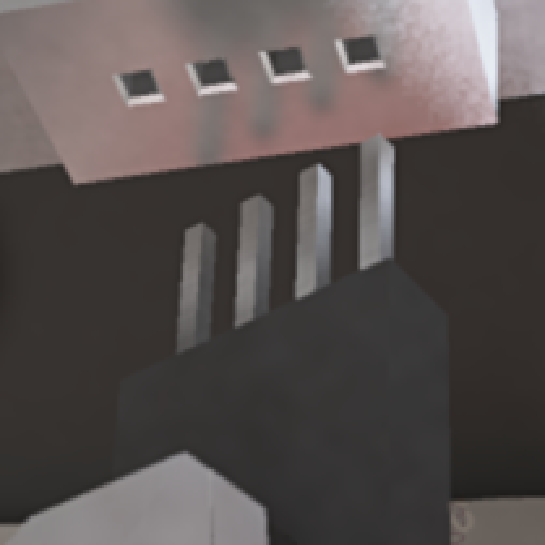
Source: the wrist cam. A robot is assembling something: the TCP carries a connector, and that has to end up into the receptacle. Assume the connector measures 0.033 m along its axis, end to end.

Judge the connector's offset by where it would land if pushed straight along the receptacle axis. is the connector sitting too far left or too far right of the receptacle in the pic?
too far right

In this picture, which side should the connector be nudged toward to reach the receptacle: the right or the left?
It should be nudged toward the left.

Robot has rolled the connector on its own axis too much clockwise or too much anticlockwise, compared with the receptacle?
anticlockwise

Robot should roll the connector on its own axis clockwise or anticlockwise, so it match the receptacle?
clockwise

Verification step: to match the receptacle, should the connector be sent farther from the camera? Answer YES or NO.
NO

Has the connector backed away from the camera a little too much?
Yes

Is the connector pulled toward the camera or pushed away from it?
pushed
